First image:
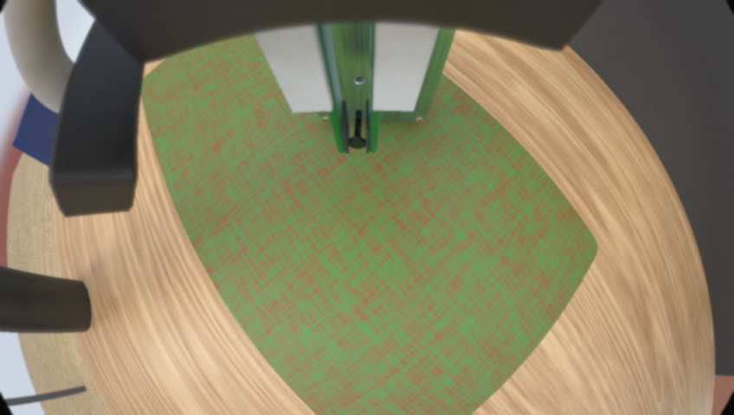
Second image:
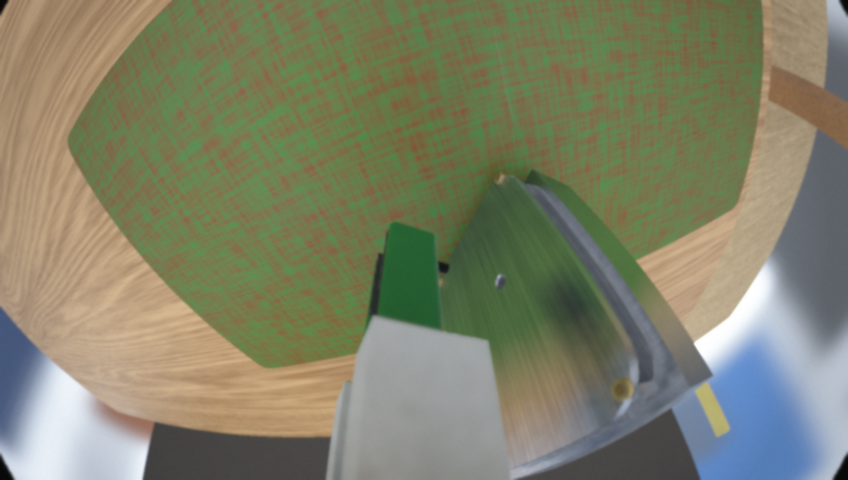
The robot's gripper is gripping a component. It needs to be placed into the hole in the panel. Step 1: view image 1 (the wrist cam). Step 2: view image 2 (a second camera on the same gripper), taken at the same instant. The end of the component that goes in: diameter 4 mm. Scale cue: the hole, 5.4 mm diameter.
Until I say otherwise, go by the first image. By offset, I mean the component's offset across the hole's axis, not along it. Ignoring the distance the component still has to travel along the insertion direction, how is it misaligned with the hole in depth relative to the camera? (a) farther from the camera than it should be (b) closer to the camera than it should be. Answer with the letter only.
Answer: a

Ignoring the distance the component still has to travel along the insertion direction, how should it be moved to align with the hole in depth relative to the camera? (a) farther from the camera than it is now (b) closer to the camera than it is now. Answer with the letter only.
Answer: b

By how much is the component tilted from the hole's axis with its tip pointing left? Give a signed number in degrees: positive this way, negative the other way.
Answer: -2.1

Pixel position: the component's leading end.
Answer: (359, 111)

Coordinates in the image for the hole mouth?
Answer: (359, 80)

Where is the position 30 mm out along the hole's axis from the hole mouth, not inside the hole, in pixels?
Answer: (358, 119)

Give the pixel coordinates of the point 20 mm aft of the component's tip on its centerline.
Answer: (357, 141)

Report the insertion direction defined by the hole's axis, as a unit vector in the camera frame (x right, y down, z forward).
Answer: [0.00, -0.96, 0.28]

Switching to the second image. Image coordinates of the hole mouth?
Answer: (500, 282)

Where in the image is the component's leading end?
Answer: (447, 268)

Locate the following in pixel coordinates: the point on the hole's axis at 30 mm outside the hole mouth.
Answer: (430, 267)

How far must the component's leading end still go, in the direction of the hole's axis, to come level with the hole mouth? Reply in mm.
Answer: 22.9 mm

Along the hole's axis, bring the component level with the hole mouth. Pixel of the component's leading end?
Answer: (499, 279)

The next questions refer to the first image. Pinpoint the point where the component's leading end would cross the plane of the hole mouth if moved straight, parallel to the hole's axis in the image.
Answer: (359, 82)
